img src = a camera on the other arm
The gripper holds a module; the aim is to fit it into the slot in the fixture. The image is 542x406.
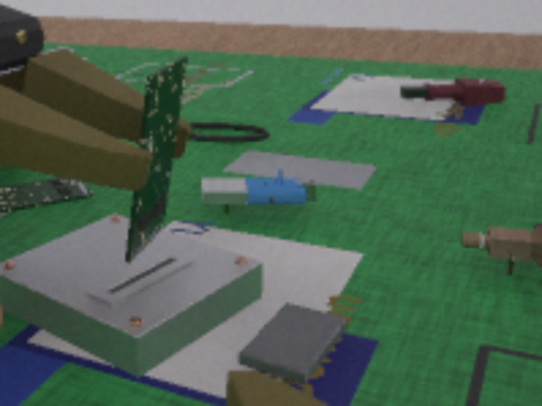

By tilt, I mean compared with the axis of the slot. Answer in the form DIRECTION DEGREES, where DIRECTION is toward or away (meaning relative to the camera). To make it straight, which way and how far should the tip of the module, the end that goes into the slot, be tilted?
toward 4
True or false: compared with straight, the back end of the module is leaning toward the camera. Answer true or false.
true
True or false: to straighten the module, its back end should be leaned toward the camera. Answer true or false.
false
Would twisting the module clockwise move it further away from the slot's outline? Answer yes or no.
No
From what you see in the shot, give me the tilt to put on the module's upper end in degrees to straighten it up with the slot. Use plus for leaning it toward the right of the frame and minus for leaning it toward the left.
-8°
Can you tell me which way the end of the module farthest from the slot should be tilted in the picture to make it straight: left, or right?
Left
